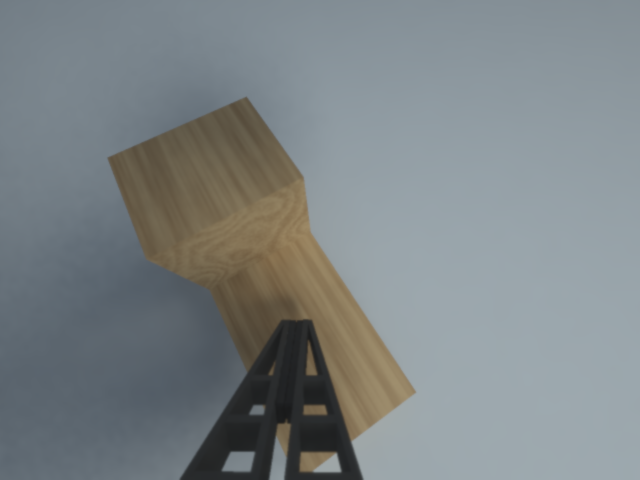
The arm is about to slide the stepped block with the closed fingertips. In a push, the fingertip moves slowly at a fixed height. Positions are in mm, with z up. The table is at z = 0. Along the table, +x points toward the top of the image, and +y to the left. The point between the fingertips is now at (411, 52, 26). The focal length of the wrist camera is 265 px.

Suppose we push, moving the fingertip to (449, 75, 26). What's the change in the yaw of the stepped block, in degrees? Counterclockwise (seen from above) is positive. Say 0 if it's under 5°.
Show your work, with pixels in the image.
The push goes from (297, 327) to (245, 230).
In the image, it goes mostly up.
The center of mass is at (253, 247). Projected to the push's height, it's at (251, 243).
The push's line passes through the center of mass.
Pushing up, through the center of mass, slides it with almost no turn.
Answer: 0
